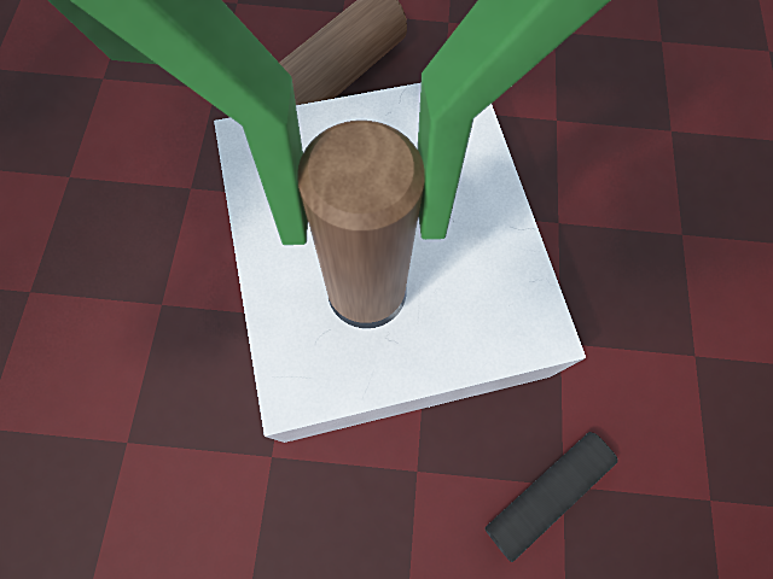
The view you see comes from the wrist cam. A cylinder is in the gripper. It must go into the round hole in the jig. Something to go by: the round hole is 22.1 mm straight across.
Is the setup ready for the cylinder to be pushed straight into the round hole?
Yes. It's lined up and straight, so slide it straight in.
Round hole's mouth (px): x=367, y=290
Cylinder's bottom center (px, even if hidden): x=366, y=287
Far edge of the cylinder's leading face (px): x=365, y=257
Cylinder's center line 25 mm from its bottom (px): x=364, y=250
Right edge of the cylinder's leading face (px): x=398, y=285
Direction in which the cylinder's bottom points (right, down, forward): [-0.02, 0.33, 0.94]
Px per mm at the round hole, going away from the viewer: 3.4
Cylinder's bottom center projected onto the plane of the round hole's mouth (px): x=366, y=289
